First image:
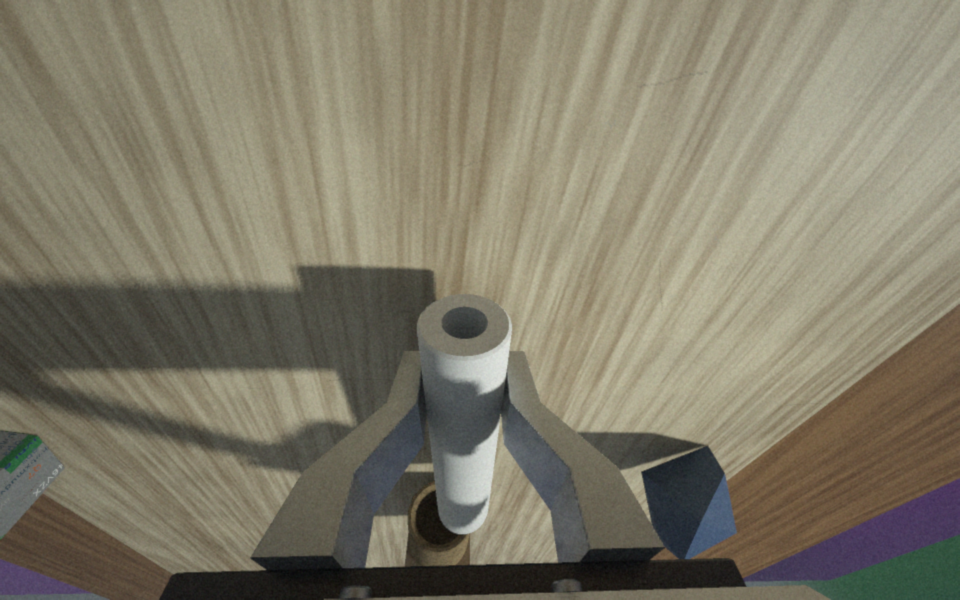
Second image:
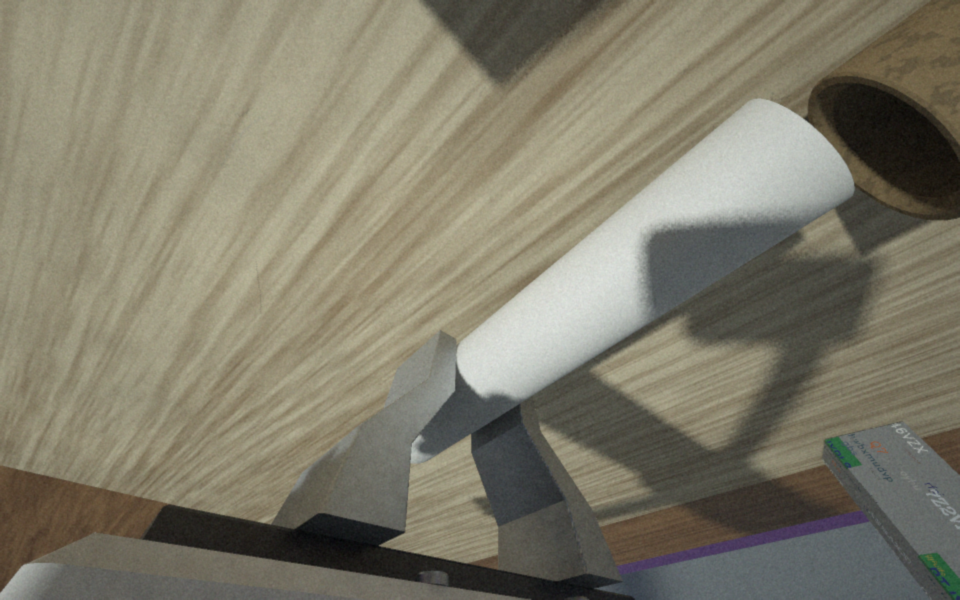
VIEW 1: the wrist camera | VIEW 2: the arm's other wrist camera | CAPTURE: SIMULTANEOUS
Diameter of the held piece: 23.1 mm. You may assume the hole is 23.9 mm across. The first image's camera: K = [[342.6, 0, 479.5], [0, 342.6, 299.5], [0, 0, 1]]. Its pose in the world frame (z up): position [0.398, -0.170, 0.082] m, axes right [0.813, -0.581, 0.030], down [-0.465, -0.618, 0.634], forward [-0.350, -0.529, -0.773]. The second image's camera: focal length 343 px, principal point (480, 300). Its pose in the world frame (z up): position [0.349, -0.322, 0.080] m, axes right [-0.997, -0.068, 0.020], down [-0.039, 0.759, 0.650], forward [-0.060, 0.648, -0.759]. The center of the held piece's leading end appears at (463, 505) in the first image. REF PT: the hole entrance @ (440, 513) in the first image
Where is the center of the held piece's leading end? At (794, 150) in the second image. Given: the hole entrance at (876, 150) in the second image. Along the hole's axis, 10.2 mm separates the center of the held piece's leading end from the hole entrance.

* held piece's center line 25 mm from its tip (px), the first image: (463, 482)
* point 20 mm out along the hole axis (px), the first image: (441, 496)
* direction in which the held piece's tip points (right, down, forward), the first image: [-0.03, 0.77, 0.64]
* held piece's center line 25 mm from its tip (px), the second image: (662, 245)
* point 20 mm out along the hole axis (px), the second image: (753, 224)
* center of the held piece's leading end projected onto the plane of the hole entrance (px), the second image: (865, 103)
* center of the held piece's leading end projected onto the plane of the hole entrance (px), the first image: (461, 513)
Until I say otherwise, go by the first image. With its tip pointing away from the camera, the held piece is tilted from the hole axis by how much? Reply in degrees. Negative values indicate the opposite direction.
1
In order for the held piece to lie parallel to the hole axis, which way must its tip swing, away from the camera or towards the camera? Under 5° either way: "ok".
ok
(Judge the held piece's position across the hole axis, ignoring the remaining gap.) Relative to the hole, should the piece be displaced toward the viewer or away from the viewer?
Toward the viewer
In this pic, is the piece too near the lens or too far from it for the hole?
Too far
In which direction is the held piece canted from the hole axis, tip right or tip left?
right
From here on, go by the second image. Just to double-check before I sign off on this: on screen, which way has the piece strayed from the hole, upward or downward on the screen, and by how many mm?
Upward, 7.5 mm
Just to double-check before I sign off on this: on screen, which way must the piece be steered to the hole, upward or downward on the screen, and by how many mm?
Downward, 7.5 mm
